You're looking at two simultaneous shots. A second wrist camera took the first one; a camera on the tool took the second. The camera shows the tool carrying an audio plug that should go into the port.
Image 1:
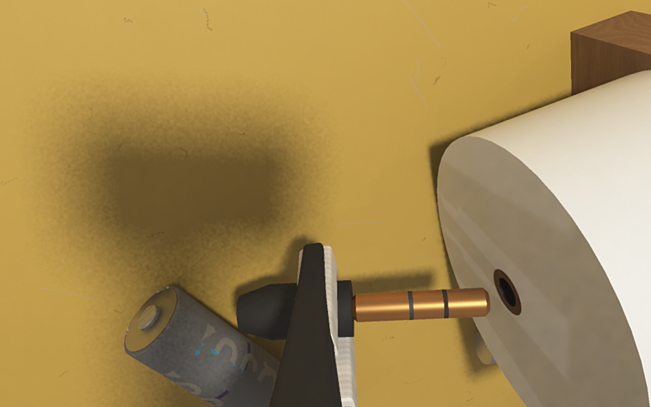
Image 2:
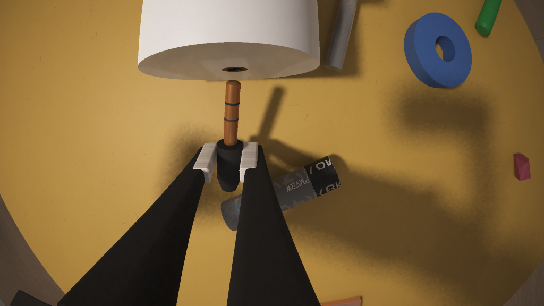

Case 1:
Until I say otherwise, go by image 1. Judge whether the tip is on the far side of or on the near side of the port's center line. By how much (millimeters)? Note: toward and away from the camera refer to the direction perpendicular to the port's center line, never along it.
near side, 0.8 mm
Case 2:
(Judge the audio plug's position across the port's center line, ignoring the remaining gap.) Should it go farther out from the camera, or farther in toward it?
Farther out from the camera, 0.8 mm.
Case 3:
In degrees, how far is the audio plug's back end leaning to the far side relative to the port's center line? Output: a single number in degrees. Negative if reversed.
+8
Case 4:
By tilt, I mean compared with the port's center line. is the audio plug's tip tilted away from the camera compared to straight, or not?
no
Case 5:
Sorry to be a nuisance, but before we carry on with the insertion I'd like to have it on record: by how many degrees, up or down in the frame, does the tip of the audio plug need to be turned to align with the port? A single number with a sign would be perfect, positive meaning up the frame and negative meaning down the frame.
+20°
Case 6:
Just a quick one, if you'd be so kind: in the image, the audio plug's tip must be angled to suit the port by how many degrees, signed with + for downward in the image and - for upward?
-20°
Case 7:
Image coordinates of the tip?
[488, 301]
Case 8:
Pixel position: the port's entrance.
[507, 292]
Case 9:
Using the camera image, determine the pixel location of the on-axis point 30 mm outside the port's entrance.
[384, 343]
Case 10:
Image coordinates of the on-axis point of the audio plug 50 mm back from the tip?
[264, 312]
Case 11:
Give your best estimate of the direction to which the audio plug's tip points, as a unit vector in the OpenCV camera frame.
[0.99, -0.06, -0.09]
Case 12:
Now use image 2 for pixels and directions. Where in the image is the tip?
[233, 81]
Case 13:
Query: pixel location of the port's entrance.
[234, 69]
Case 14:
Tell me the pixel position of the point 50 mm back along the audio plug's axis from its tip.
[229, 178]
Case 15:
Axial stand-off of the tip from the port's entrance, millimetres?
5.2 mm
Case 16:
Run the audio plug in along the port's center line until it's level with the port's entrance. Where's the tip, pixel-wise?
[233, 69]
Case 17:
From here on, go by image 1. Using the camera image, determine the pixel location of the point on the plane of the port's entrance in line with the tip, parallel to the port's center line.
[509, 293]
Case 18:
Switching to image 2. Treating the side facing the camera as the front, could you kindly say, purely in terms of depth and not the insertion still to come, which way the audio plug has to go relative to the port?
Toward the back
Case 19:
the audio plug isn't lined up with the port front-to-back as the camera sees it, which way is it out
forward, toward the camera
